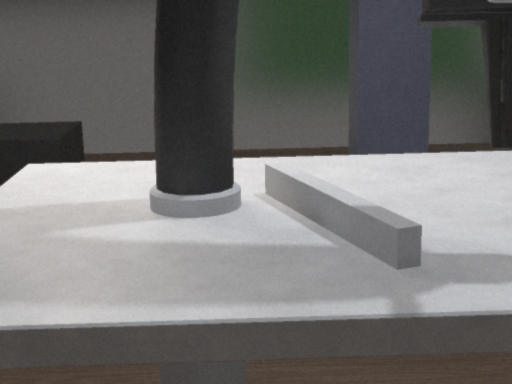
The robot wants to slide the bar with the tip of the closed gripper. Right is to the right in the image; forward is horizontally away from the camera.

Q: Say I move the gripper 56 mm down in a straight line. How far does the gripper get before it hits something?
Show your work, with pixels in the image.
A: Path of the gripper's tip: [501, 148] to [497, 219]
Height above the table: 84 mm to 28 mm
Nothing is in the way.
Answer: All the way
